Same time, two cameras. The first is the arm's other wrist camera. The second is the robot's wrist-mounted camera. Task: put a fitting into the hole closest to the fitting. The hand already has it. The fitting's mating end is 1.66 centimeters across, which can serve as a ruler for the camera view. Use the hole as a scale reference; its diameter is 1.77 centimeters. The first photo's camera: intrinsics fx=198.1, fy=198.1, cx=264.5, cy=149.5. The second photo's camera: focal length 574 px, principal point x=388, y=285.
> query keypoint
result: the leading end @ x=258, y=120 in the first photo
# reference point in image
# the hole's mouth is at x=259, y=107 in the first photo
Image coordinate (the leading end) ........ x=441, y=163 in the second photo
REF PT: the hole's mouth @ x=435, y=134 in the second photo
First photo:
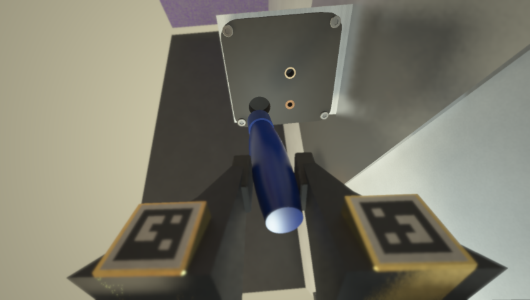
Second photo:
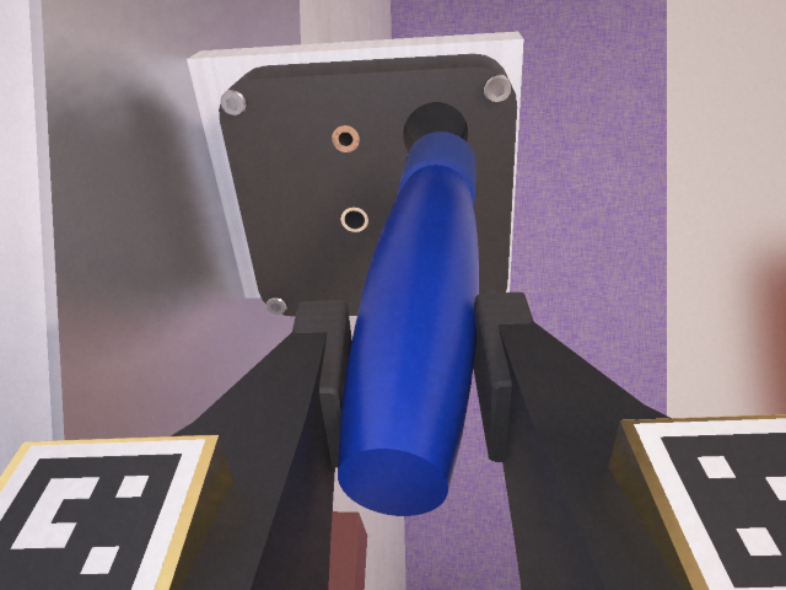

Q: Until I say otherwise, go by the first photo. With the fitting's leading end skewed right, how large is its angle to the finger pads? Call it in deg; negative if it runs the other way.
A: -8
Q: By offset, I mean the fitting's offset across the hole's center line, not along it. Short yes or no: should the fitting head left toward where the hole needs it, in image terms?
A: No
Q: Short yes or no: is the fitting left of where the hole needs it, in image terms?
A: Yes
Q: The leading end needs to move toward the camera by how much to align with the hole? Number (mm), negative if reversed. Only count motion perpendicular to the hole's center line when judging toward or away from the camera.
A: +0.4
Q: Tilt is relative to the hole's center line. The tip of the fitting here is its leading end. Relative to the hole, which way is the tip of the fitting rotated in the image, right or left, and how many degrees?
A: Left, 4 degrees
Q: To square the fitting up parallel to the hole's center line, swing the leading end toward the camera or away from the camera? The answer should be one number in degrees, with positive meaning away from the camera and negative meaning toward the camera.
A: -4
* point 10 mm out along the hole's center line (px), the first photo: x=260, y=112
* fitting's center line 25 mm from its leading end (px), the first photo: x=263, y=136
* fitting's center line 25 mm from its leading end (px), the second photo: x=433, y=216
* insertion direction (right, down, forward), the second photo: [0.06, -0.54, 0.84]
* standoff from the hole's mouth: 22.6 mm
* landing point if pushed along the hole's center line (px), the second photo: x=439, y=133
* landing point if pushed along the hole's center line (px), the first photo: x=258, y=107
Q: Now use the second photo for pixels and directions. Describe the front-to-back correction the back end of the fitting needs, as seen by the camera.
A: Leaning toward the camera
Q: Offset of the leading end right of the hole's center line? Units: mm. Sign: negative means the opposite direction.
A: +1.2
